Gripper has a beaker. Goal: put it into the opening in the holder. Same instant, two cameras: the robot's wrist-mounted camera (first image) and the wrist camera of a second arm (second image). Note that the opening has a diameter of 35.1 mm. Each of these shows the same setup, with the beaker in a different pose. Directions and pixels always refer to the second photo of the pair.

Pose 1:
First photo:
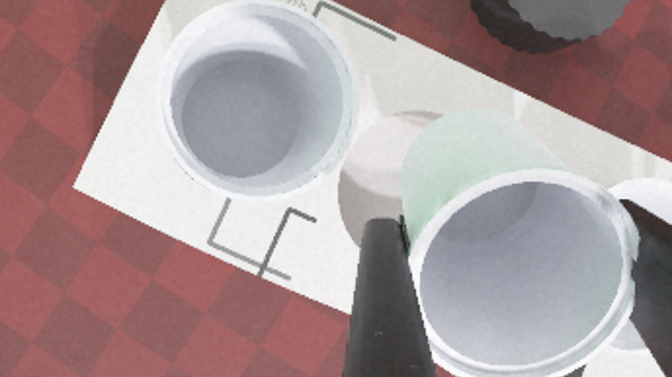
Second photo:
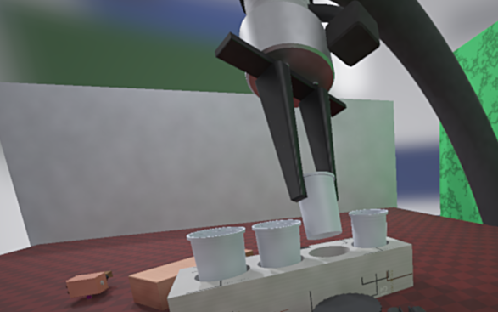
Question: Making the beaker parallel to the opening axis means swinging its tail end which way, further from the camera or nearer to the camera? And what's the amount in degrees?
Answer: 21° nearer

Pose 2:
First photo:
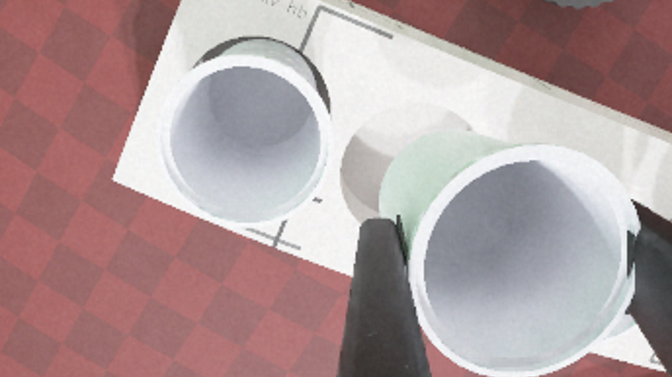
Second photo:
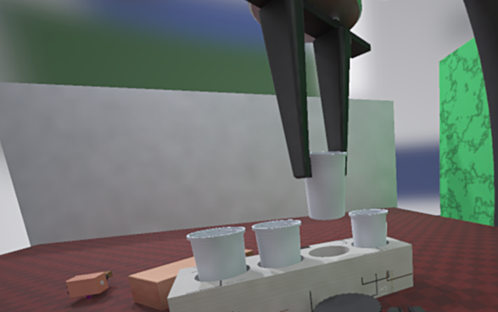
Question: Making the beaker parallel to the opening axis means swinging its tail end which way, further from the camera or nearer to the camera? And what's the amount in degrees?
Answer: 8° further
